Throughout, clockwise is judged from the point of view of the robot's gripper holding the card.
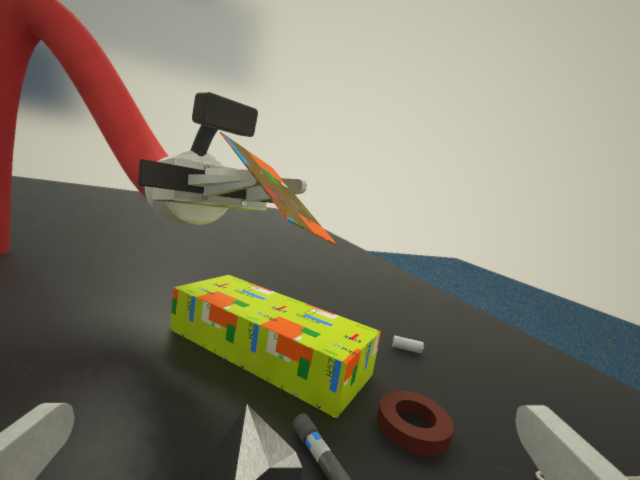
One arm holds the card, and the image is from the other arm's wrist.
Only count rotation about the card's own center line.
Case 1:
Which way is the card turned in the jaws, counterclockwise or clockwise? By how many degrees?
20° counterclockwise

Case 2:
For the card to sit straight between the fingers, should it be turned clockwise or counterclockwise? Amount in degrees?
20° clockwise
